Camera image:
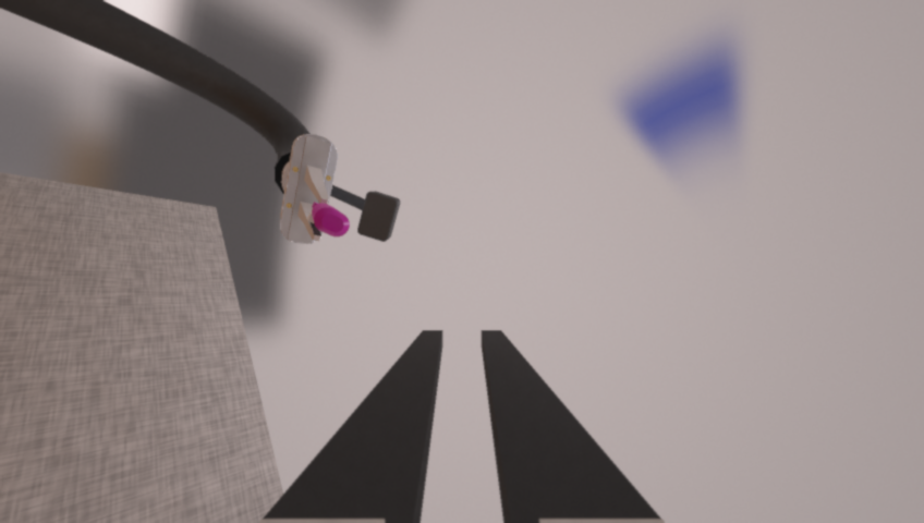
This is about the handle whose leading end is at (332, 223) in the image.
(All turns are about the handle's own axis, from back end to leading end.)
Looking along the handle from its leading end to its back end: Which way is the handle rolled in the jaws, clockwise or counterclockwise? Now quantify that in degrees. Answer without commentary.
clockwise, 15°
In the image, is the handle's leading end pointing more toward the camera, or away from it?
toward
